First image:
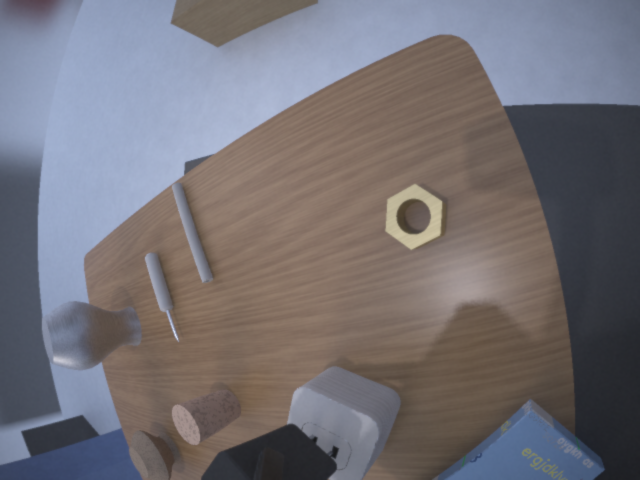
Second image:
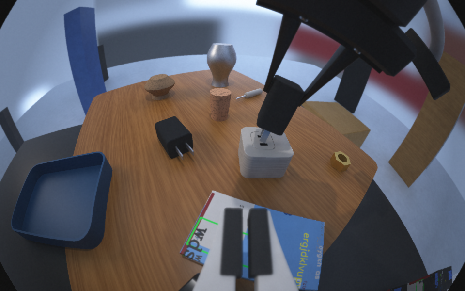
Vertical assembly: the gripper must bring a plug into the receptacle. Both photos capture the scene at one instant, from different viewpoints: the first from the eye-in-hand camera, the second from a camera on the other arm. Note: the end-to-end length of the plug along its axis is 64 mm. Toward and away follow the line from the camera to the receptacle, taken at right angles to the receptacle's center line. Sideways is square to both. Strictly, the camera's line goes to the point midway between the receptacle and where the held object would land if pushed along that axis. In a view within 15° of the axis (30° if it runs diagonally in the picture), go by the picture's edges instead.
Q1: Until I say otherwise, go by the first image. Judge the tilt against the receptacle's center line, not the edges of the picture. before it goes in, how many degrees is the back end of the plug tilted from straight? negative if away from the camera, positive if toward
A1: +11°

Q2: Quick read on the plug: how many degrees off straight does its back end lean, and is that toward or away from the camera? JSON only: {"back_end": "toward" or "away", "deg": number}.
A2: {"back_end": "toward", "deg": 11}

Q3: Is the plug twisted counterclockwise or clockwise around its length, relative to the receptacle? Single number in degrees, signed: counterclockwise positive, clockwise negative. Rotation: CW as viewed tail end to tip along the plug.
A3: -16

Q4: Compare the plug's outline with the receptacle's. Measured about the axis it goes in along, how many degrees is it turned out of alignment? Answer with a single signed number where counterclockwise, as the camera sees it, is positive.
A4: -16 degrees
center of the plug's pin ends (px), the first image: [319, 446]
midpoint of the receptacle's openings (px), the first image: [323, 447]
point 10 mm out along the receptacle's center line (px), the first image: [313, 456]
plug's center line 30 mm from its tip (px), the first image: [287, 467]
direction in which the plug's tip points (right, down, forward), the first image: [0.47, 0.21, 0.86]
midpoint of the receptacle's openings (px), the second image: [262, 140]
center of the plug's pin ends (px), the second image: [262, 138]
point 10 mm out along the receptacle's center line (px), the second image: [264, 132]
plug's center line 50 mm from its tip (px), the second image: [283, 96]
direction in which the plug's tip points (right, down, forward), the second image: [-0.29, 0.74, 0.60]
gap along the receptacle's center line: 1.3 mm
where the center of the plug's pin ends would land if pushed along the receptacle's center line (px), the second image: [262, 139]
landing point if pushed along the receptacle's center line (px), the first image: [321, 445]
